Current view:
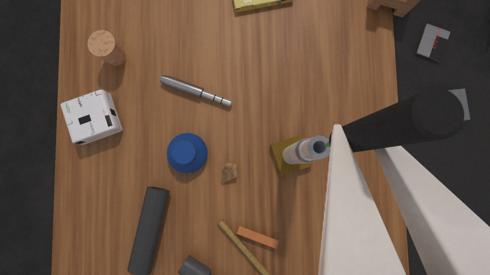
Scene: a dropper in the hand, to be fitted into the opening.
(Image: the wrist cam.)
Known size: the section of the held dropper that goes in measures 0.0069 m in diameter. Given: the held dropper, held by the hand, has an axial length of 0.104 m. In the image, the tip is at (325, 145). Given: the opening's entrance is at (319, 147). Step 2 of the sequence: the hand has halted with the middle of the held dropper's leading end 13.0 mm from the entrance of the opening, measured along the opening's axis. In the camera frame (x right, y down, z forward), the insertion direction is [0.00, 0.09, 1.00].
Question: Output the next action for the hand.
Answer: It's lined up and straight, so slide it straight in.
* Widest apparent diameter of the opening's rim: 13 px
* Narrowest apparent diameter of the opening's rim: 13 px
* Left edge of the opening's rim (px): (313, 147)
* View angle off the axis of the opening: 13 deg
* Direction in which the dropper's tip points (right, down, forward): [0.00, 0.09, 1.00]
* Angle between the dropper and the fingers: 44 deg
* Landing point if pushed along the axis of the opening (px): (319, 147)
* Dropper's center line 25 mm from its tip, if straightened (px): (338, 141)
